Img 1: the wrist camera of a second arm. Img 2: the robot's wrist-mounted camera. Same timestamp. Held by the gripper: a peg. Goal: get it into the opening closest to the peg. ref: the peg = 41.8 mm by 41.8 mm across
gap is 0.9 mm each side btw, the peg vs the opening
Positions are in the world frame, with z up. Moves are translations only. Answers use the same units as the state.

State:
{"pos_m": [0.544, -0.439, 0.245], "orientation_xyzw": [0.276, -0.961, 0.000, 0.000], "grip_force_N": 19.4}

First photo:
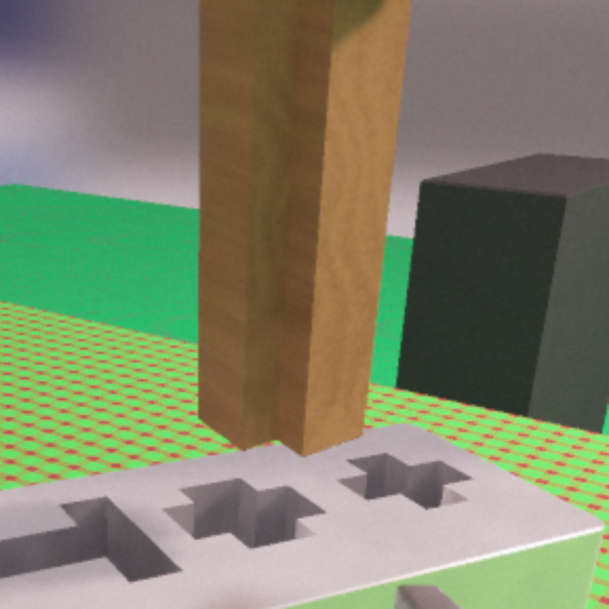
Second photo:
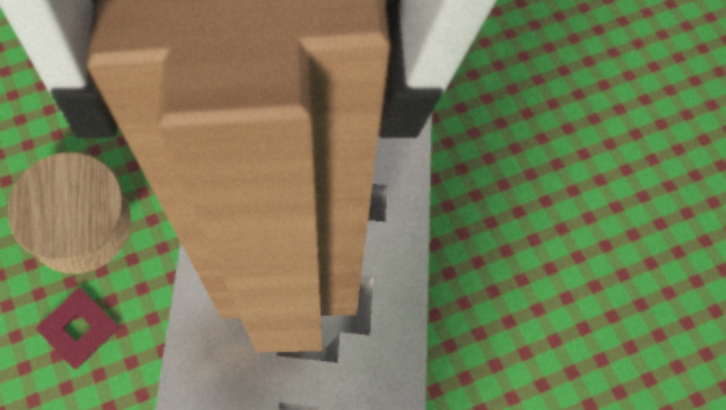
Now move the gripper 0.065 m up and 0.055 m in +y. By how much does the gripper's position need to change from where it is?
[0.000, 0.055, 0.065]
